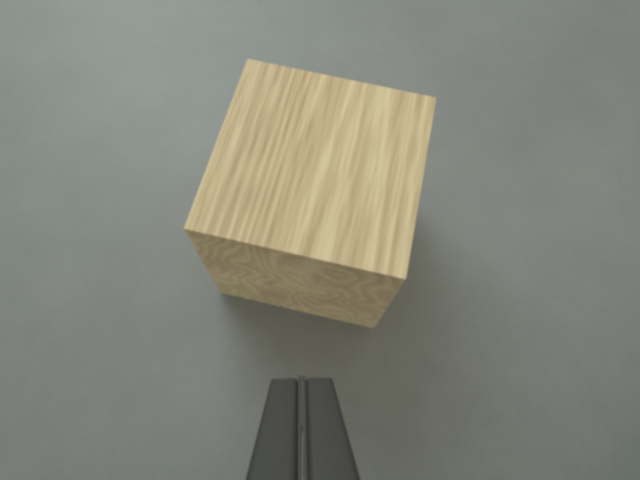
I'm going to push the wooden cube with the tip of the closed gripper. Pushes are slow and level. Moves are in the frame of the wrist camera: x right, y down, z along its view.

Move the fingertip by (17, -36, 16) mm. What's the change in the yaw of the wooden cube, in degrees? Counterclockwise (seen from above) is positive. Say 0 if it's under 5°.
20

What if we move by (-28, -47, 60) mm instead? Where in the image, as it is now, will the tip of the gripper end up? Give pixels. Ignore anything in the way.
(224, 202)

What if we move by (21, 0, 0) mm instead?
(403, 402)
